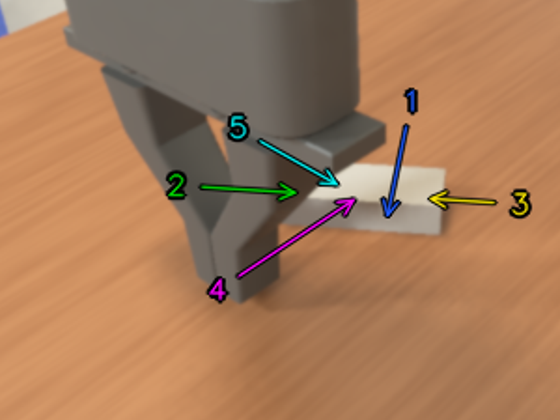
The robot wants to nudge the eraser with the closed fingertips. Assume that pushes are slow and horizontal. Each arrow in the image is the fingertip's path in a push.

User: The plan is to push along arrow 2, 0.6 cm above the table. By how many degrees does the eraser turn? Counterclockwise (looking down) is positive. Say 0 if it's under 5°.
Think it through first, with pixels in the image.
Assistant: The push goes from (201, 186) to (294, 192).
In the image, it goes mostly right.
The center of mass is at (363, 196).
The push's line passes through the center of mass.
Pushing right, through the center of mass, slides it with almost no turn.
Answer: 0
